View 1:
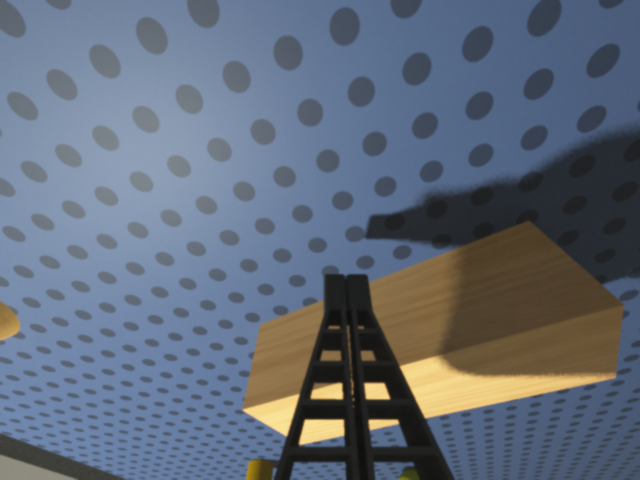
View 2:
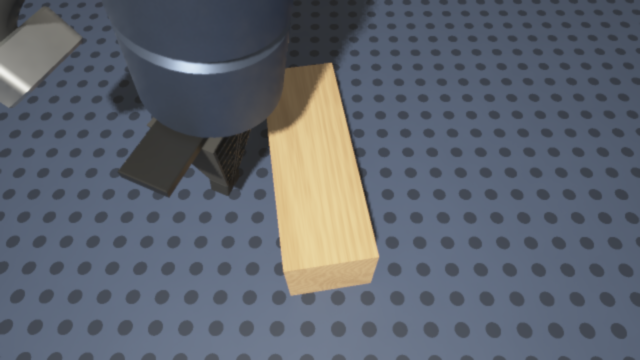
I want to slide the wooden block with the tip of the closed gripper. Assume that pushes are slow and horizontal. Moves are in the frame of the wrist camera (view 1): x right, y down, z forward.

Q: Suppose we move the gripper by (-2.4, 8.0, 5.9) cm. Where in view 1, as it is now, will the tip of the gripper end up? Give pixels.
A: (299, 394)

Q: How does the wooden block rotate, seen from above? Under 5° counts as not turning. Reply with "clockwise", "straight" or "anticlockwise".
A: anticlockwise
